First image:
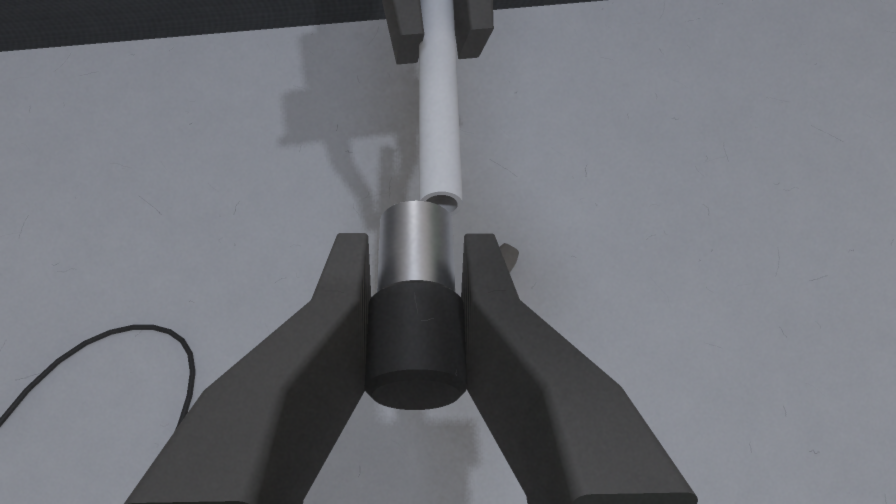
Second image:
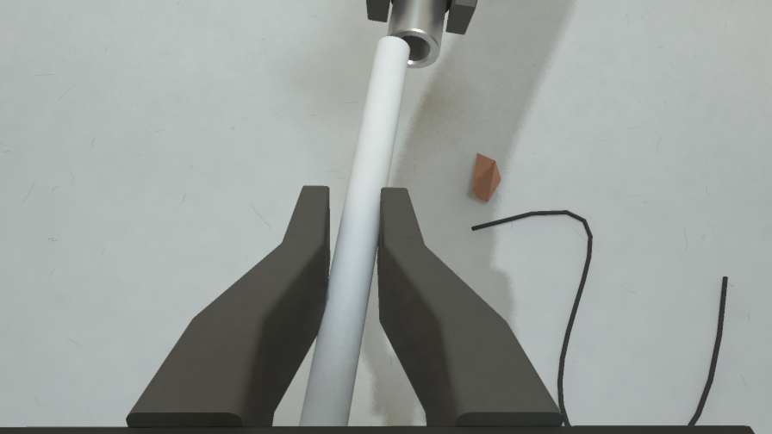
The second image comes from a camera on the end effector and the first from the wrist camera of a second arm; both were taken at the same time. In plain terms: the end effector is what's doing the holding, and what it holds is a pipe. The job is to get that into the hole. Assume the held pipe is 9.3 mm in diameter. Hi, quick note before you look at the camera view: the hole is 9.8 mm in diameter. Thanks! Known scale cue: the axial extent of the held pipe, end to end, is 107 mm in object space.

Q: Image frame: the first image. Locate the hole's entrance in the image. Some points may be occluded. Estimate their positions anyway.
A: (416, 221)
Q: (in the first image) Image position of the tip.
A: (441, 205)
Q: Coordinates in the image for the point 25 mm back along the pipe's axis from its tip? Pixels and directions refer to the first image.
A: (439, 118)
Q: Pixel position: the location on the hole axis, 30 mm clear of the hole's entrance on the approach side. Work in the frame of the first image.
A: (416, 118)
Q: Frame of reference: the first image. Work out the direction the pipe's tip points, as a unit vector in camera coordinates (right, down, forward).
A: [0.02, 0.85, -0.53]
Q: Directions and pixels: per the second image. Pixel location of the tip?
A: (393, 49)
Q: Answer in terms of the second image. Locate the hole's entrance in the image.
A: (412, 50)
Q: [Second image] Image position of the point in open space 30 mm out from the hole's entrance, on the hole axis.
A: (397, 140)
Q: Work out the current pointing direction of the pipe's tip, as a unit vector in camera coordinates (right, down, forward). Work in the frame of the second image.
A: [0.15, -0.89, 0.43]
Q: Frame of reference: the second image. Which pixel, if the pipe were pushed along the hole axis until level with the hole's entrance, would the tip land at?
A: (394, 41)
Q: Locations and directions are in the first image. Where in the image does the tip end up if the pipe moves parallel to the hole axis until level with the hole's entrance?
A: (441, 215)
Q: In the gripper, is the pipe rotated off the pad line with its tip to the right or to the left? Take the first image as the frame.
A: left
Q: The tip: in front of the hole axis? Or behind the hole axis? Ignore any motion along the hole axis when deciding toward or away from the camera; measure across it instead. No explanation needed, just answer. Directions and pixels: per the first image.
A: in front
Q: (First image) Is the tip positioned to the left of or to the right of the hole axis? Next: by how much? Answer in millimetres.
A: right, 5.3 mm
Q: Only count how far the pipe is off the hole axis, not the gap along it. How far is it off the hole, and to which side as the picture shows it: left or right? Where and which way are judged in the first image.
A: 5.3 mm to the right
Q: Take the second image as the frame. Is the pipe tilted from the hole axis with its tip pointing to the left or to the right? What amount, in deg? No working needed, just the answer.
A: 0 degrees
